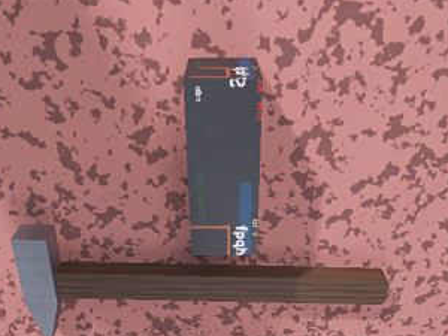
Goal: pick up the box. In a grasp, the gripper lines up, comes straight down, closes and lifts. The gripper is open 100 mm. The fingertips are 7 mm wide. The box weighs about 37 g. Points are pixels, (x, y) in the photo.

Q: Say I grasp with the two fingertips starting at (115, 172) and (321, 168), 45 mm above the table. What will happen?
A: It's held firmly, and lifts cleanly.
